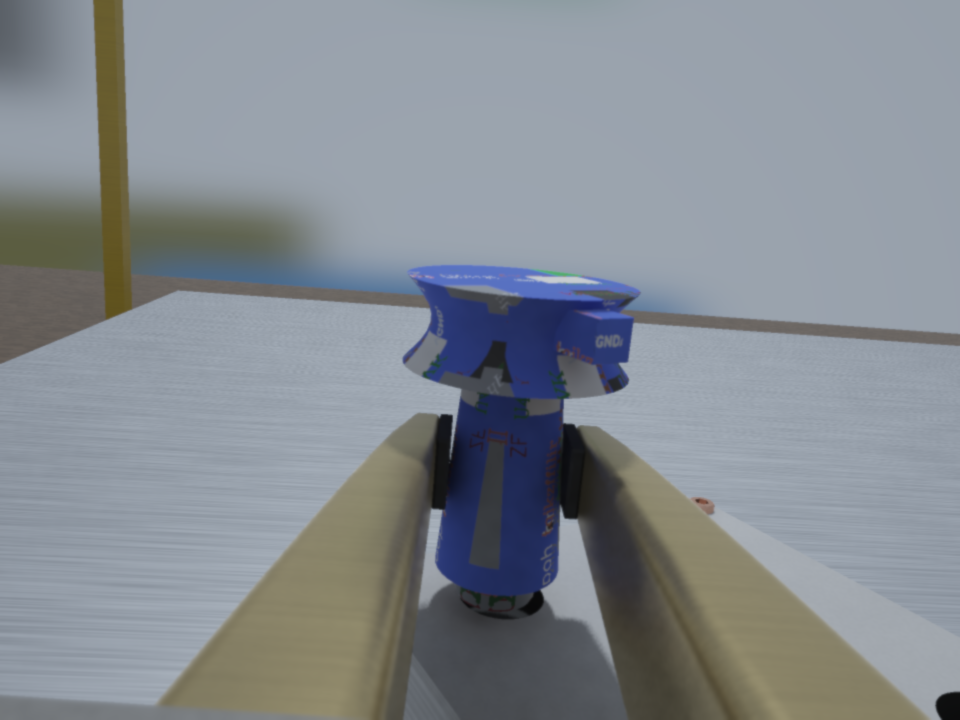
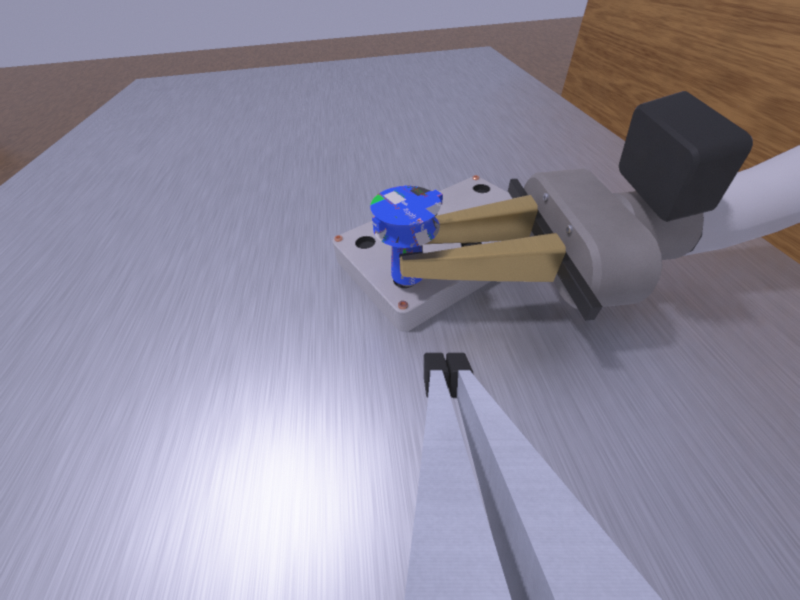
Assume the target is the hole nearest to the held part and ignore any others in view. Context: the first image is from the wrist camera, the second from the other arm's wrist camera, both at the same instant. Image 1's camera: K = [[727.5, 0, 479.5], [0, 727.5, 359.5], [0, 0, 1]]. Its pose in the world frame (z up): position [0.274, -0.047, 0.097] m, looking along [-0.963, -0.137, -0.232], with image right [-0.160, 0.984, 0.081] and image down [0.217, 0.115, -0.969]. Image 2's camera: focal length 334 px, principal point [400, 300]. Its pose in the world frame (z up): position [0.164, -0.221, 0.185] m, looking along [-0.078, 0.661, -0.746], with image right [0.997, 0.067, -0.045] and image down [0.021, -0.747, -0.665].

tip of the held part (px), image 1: [493, 590]
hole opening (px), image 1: [501, 594]
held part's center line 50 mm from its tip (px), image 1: [518, 330]
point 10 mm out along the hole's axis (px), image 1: [506, 547]
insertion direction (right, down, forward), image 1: [-0.08, 0.97, 0.23]
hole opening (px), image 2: [404, 279]
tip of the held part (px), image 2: [408, 279]
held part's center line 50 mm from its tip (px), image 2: [405, 217]
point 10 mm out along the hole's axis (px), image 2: [404, 269]
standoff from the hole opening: 2 mm
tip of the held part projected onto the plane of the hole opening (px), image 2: [408, 281]
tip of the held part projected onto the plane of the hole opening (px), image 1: [492, 600]
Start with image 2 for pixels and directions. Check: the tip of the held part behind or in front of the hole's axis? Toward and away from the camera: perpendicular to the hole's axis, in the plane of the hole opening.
in front
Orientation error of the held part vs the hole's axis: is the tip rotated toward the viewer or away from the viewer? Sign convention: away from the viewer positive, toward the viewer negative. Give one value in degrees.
0
